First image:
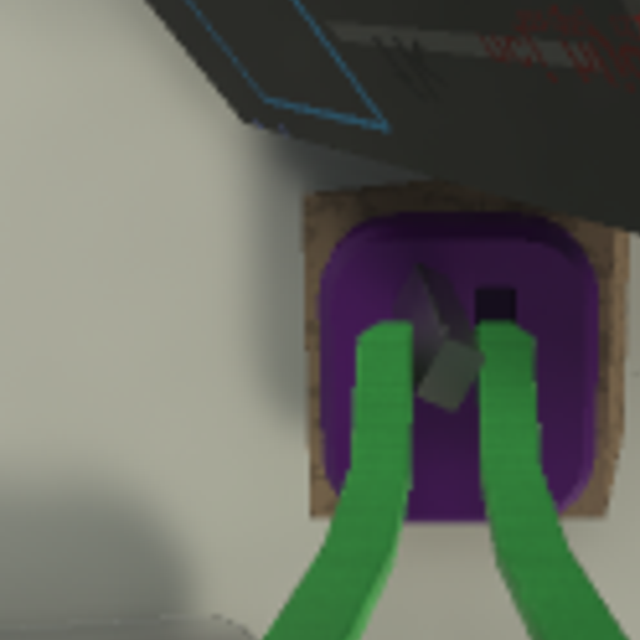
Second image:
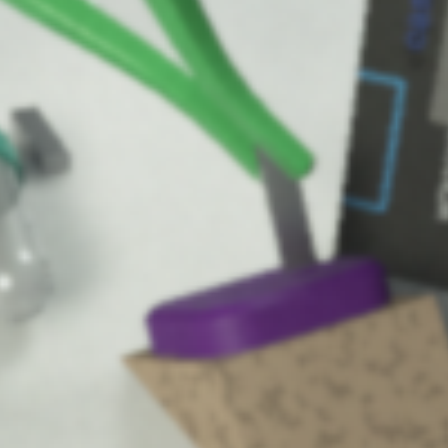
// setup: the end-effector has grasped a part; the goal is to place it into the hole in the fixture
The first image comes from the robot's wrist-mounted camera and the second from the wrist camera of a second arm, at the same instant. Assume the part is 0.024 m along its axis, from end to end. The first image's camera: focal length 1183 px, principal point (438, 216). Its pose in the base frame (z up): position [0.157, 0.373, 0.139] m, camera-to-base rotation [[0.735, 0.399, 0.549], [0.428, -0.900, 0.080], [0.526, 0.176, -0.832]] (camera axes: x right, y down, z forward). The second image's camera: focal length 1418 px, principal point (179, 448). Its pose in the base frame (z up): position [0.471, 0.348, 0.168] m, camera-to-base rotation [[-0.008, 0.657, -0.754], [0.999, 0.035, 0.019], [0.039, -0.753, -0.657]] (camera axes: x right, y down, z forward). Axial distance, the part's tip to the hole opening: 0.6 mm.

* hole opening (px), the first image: (495, 315)
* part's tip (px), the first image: (420, 294)
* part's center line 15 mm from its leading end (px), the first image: (438, 341)
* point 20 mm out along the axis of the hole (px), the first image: (503, 367)
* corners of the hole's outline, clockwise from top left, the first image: (474, 286), (516, 286), (515, 343), (474, 343)
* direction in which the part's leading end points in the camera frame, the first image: [-0.15, -0.29, 0.94]
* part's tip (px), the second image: (299, 264)
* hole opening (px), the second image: (313, 270)
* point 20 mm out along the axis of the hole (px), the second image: (290, 164)
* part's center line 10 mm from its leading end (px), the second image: (288, 214)
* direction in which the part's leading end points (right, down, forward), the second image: [0.24, 0.89, 0.39]
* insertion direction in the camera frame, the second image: [0.23, 0.95, 0.22]
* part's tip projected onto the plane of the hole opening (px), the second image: (300, 267)
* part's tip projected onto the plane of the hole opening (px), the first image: (420, 292)
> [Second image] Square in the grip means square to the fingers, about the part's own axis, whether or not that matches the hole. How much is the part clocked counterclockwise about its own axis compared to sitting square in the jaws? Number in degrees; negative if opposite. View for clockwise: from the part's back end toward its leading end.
-29
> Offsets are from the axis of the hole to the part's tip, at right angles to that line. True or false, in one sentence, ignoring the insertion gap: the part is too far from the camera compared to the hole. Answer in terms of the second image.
True, it is too far from the camera.
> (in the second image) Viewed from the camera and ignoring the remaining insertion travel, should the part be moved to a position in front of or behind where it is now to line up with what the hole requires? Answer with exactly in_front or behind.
in_front
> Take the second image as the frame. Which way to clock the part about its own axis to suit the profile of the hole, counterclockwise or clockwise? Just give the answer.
counterclockwise
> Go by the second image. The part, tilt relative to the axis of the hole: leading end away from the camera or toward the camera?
away
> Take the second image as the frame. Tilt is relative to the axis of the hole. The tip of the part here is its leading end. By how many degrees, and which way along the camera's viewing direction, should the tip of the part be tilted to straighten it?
10° toward the camera
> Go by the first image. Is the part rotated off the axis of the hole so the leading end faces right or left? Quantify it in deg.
9° left
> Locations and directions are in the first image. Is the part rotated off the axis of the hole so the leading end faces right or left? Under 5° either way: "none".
left
